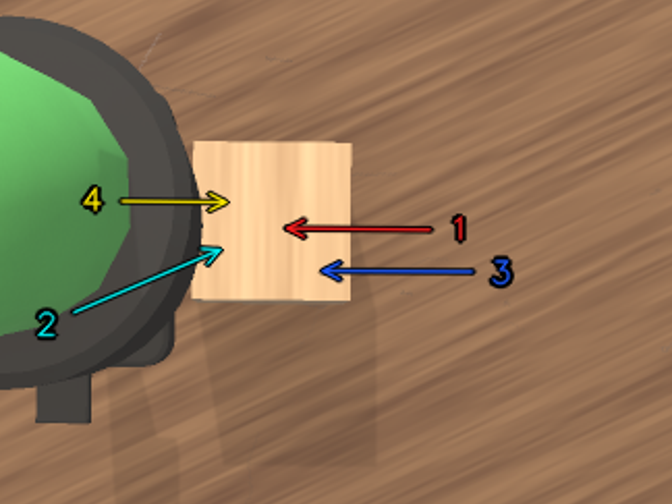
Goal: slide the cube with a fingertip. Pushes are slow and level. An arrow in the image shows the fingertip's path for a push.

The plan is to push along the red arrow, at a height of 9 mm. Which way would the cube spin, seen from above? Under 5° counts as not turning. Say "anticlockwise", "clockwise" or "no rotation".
no rotation
